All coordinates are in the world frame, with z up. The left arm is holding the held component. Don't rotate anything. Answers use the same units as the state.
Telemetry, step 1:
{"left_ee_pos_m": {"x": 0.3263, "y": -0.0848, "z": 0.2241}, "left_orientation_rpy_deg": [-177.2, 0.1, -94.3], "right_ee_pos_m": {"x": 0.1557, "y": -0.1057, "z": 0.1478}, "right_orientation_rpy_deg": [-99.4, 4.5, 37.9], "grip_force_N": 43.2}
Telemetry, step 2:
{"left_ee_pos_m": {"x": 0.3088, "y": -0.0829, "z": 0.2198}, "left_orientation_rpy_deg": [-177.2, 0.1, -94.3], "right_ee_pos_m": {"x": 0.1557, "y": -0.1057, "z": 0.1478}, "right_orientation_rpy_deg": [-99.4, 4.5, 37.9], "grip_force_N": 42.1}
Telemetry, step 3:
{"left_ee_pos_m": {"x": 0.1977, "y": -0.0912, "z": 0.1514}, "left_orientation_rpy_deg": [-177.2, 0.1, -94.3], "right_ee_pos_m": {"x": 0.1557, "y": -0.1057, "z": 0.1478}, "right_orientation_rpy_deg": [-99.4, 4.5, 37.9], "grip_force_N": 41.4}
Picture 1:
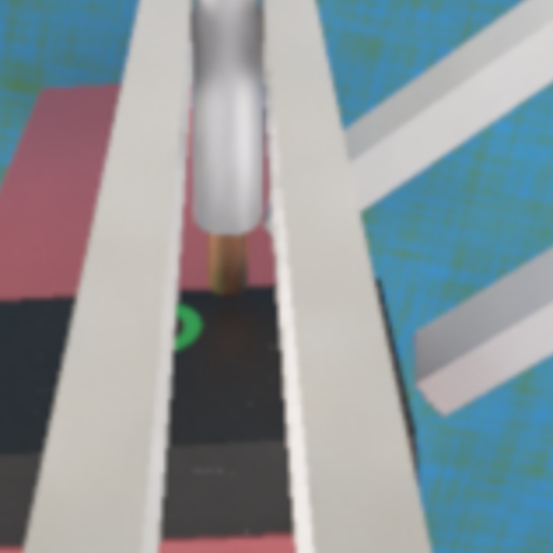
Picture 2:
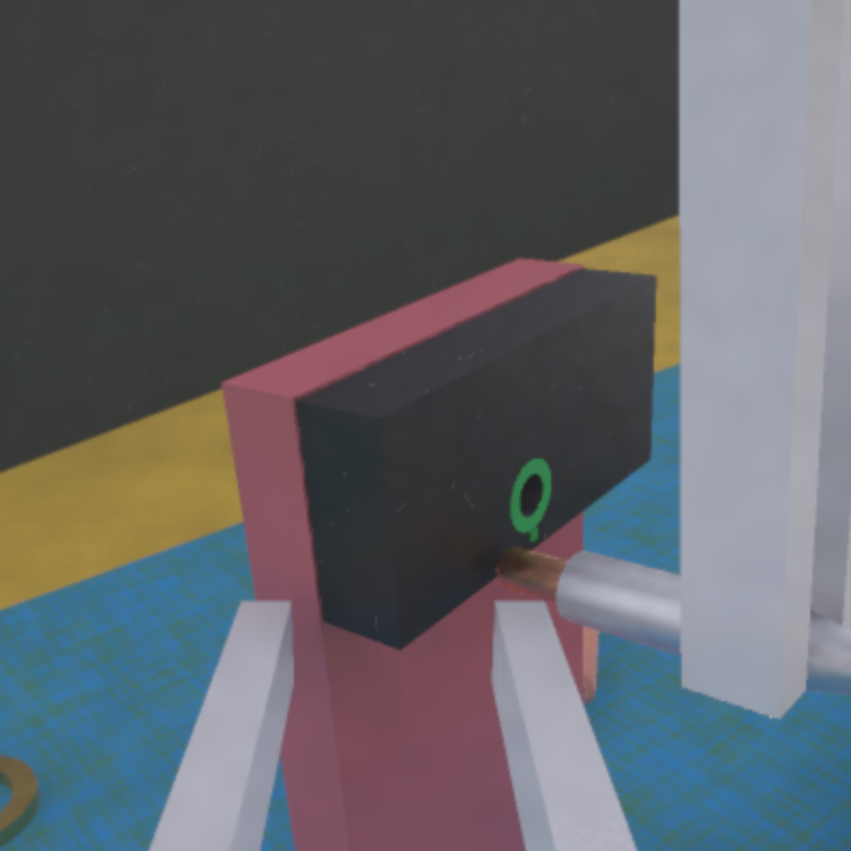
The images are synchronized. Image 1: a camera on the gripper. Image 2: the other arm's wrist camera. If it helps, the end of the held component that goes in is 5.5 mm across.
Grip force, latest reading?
41.4 N
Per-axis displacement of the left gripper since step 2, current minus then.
{"x": -0.1111, "y": -0.0083, "z": -0.0684}
